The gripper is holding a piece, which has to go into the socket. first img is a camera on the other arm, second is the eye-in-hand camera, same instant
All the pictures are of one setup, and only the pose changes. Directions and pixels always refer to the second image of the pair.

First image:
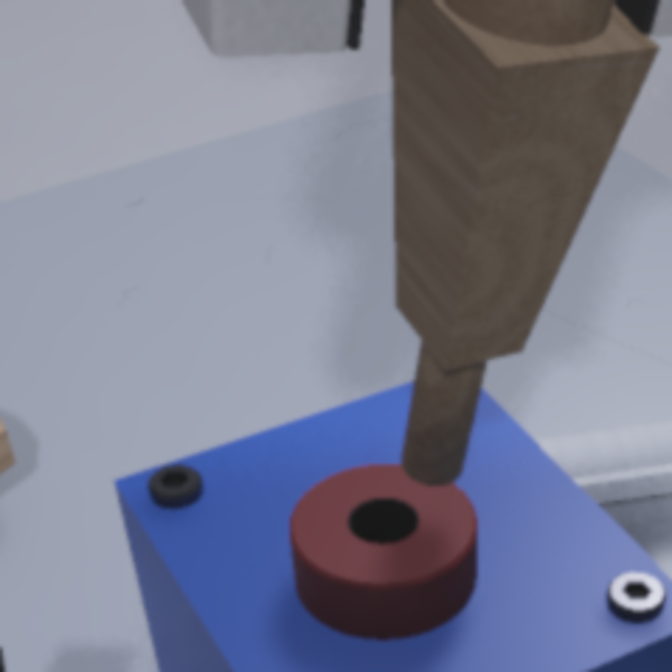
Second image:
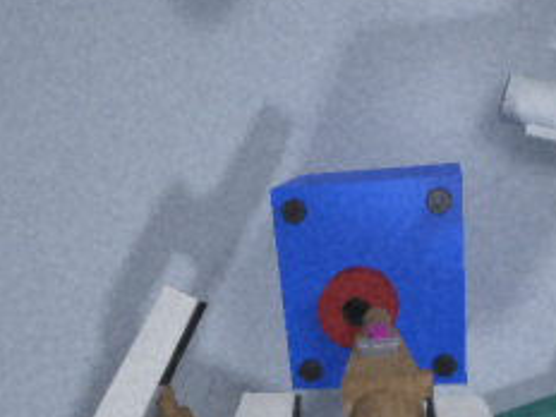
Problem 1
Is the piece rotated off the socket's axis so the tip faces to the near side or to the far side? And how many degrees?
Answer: Near side, 4 deg
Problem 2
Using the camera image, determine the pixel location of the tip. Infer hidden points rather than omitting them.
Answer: [376, 320]
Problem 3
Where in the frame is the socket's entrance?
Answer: [356, 312]

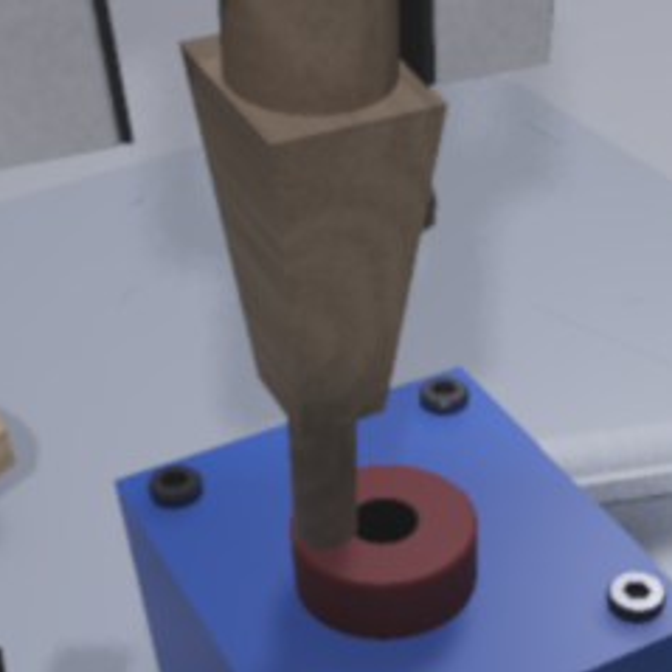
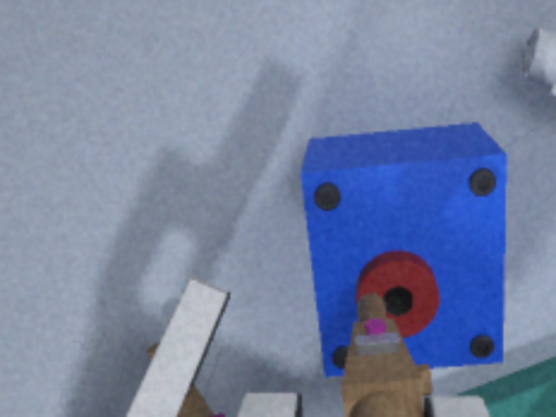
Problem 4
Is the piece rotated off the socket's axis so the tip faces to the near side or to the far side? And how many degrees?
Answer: Near side, 4 deg
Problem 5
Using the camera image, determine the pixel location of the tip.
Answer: [370, 305]
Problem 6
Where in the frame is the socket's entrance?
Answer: [398, 301]
